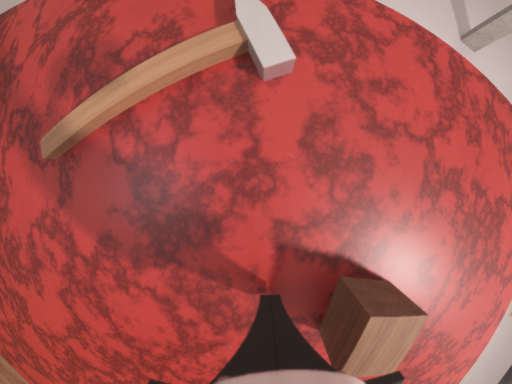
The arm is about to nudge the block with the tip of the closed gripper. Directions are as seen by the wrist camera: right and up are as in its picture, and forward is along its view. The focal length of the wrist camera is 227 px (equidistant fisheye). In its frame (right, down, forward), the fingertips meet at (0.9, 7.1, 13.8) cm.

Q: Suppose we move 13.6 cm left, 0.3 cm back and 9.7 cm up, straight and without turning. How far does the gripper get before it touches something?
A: All the way

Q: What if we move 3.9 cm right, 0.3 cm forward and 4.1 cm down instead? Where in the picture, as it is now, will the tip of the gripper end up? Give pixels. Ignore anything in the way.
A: (319, 340)
